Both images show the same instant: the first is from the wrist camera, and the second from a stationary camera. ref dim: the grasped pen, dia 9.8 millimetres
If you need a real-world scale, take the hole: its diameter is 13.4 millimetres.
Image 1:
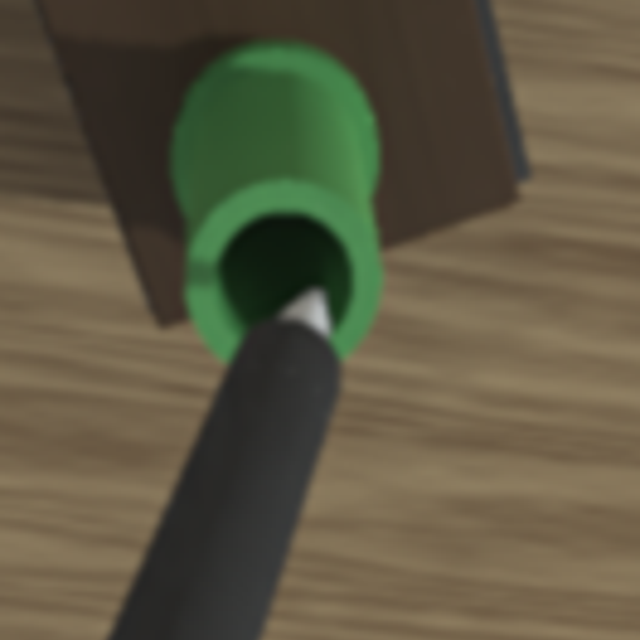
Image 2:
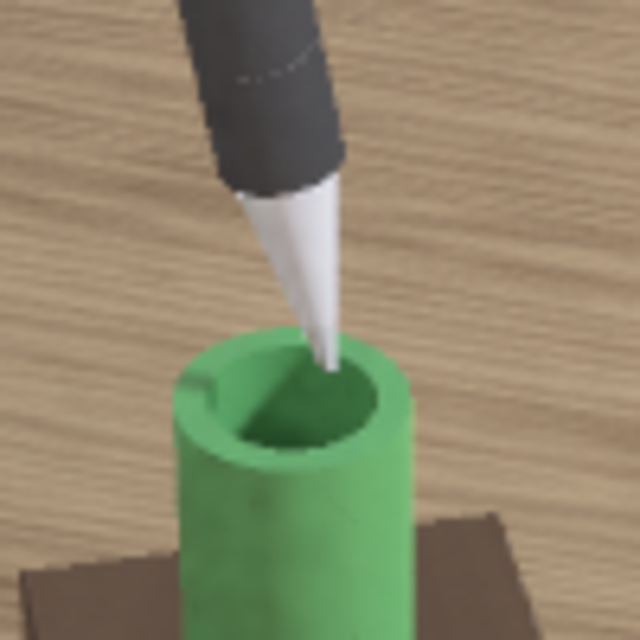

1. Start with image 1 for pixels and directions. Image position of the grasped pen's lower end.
(316,295)
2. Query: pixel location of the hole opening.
(283,284)
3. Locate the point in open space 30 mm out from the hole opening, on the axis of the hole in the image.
(292,410)
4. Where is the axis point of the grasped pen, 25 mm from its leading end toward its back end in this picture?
(276,400)
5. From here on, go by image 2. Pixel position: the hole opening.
(292,397)
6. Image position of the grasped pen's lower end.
(329,368)
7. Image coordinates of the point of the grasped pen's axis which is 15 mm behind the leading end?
(292,208)
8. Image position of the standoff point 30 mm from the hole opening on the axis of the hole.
(284,70)
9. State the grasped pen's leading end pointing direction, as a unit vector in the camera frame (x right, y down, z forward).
[0.12, 0.73, 0.67]
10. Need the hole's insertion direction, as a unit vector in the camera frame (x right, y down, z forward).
[-0.05, 0.73, 0.68]
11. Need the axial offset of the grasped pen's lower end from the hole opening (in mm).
3.1 mm
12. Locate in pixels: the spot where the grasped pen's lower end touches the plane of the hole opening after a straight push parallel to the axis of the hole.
(329,400)
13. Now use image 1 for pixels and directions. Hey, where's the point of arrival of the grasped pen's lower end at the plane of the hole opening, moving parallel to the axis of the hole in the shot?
(315,283)
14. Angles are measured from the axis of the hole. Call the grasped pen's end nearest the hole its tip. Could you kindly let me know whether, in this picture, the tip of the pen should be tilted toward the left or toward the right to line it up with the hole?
The tip should be tilted toward the left.
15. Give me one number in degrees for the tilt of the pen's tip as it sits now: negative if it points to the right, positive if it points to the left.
-10°
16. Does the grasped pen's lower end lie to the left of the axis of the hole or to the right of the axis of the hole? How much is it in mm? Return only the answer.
Right, 2.9 mm
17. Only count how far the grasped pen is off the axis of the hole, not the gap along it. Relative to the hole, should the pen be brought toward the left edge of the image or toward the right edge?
It should be brought toward the left edge.
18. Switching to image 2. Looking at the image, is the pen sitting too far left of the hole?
No
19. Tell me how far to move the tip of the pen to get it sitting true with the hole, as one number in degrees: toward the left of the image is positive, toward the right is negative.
10°
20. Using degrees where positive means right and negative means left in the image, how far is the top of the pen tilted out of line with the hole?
-10°
